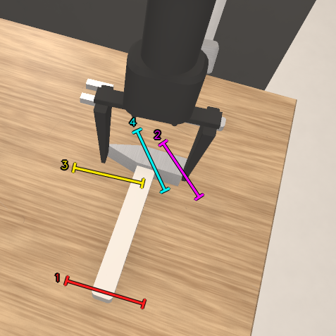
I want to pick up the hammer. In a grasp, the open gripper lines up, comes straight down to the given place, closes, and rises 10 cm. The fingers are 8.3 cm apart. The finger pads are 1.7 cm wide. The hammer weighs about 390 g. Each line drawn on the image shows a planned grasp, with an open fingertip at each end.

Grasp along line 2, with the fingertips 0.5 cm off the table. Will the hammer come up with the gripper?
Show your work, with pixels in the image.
Open fingertips: [163, 143] and [199, 196]
Way in: clear.
The fingers overlap it by 1.9 cm from their tips.
They meet a corner or a slope.
That's too steep for friction to hold.
Answer: No.
